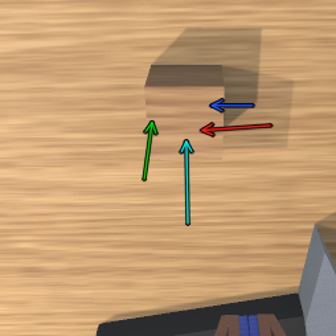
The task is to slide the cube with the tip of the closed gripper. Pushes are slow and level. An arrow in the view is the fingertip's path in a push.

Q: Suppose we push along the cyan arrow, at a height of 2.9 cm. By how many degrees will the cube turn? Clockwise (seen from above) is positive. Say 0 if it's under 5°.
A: 0

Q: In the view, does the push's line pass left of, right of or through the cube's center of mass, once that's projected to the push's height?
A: Through it

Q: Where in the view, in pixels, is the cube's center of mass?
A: (186, 111)

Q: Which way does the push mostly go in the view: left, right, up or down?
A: up

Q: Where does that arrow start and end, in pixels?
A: From (187, 224) to (186, 141)
